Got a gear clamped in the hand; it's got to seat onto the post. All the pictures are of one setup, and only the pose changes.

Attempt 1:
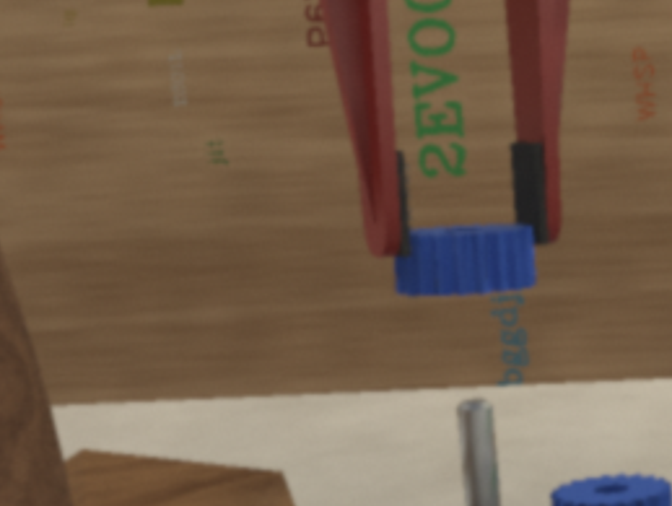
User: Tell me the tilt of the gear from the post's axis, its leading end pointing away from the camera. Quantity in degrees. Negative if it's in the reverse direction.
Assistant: -3
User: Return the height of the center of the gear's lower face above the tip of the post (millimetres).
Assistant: 27.0 mm

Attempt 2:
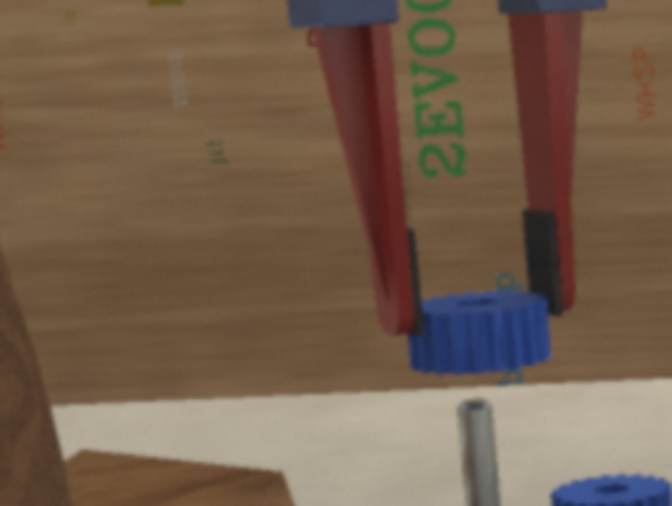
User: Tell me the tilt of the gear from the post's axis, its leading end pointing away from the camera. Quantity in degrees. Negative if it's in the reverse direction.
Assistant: 0
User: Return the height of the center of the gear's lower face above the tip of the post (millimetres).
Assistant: 10.9 mm

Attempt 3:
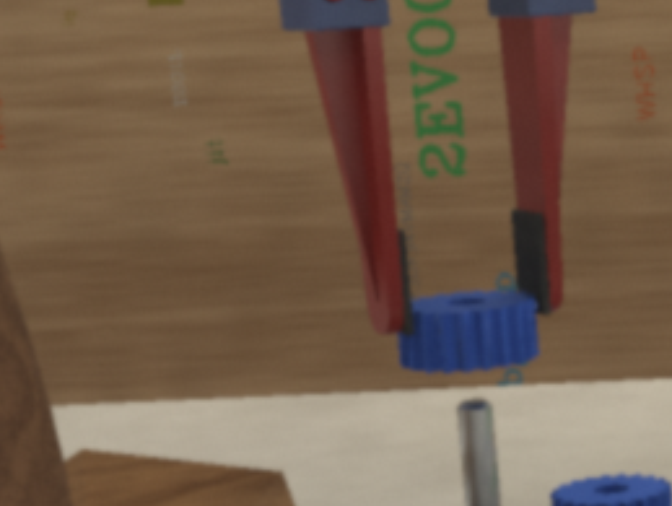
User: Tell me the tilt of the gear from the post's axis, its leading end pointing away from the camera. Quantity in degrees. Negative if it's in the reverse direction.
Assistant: 0
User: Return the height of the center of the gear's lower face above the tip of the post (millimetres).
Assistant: 10.2 mm

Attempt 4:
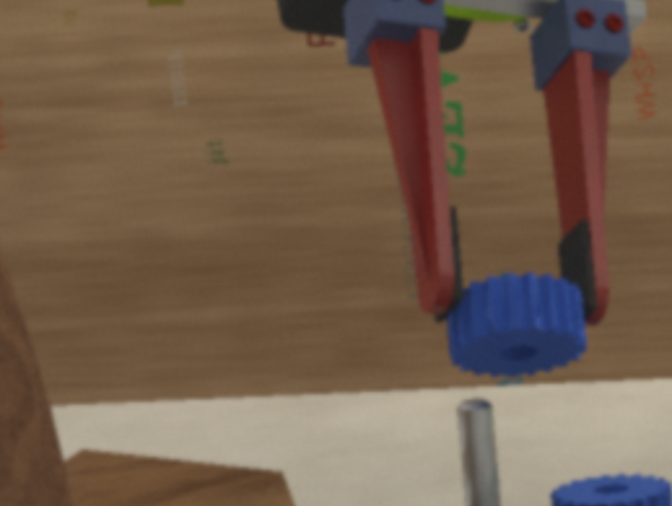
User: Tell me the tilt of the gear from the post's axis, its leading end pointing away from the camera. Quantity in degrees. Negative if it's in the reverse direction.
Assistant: -32
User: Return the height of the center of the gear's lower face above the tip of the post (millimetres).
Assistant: 10.2 mm
